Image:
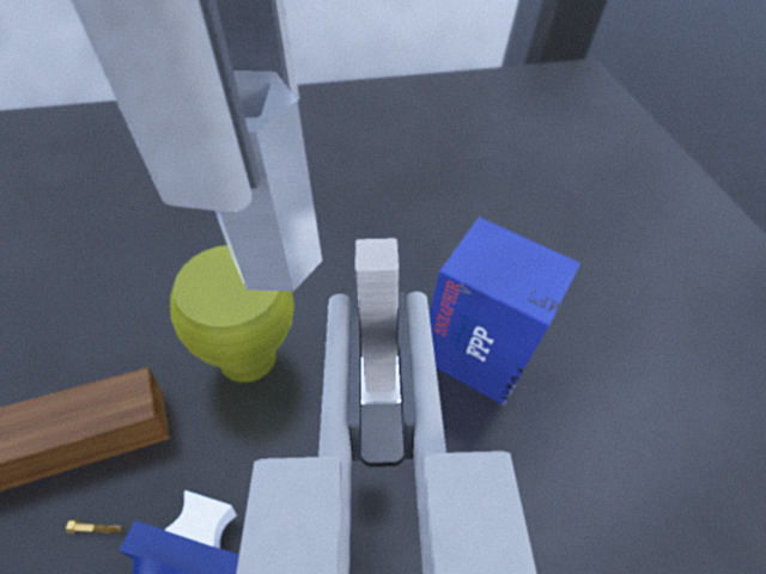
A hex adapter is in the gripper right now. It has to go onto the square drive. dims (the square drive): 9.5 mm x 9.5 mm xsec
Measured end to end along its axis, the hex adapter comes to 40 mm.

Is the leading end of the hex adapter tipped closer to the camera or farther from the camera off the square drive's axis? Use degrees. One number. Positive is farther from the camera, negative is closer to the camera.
0
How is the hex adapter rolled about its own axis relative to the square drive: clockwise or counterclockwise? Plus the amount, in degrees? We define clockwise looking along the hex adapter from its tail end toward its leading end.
4° clockwise
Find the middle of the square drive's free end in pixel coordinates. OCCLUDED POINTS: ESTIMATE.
x=376, y=254
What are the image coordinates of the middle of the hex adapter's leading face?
x=277, y=260
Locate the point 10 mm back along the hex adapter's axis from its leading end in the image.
x=269, y=228
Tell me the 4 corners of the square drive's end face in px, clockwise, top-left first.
x=355, y=239, x=396, y=238, x=398, y=269, x=355, y=271
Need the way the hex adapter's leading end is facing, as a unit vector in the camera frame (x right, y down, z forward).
[0.01, 0.62, 0.79]
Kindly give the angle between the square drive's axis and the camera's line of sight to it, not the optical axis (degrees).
42
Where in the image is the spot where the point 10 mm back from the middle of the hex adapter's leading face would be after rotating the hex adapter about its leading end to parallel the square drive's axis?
x=269, y=228
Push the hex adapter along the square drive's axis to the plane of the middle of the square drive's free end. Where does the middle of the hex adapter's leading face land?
x=278, y=264
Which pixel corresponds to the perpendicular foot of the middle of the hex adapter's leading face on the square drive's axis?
x=376, y=250
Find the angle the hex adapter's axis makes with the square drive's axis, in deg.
0
